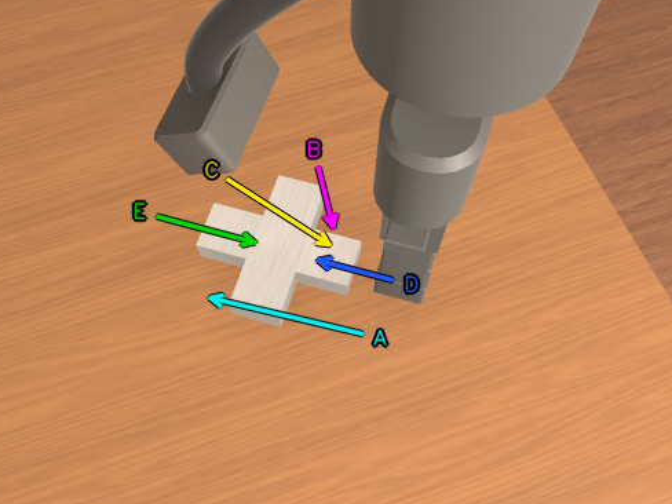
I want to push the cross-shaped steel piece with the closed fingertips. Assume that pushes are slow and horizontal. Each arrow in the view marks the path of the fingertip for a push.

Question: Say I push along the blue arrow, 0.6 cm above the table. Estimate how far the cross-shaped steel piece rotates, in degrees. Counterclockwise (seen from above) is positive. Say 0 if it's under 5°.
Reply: 0
